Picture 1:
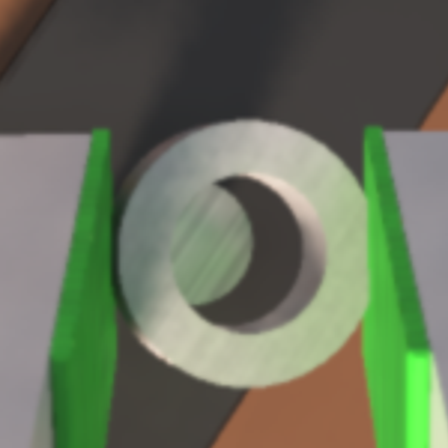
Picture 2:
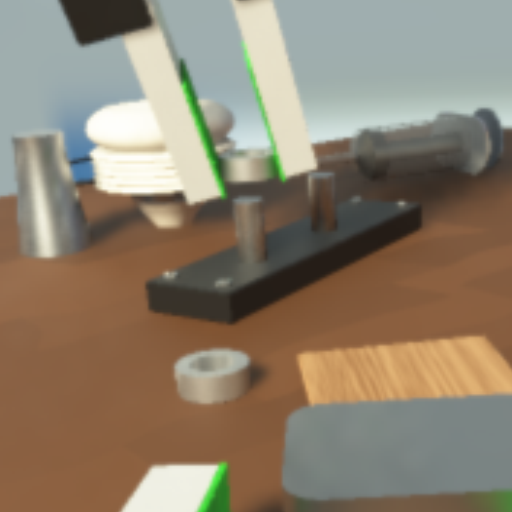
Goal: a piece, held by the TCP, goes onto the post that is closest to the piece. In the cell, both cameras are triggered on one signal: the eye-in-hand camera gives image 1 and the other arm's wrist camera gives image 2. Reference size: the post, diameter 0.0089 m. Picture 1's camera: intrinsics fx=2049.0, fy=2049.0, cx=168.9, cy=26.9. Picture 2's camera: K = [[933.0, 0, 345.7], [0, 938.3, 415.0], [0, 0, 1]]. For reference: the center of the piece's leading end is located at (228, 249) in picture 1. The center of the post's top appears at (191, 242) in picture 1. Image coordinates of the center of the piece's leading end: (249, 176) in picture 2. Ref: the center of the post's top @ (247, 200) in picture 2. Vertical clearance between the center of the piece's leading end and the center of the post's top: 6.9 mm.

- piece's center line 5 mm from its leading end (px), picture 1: (243, 252)
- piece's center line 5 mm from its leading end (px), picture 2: (248, 159)
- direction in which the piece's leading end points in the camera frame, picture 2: [0.05, 0.90, 0.44]
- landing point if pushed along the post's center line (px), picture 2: (252, 200)
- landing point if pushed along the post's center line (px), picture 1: (209, 248)
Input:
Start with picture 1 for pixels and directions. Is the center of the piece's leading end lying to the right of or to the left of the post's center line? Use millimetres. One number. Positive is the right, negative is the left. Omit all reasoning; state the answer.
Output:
1.3
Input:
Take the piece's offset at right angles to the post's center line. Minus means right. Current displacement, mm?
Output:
-1.3 mm
